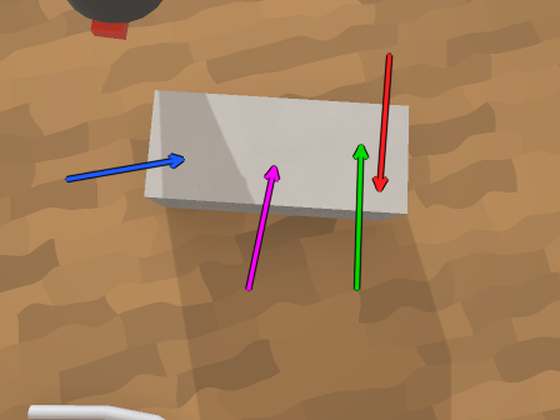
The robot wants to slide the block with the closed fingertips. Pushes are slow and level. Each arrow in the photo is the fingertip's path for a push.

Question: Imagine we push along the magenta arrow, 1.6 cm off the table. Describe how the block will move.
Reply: It slides along with almost no turn.
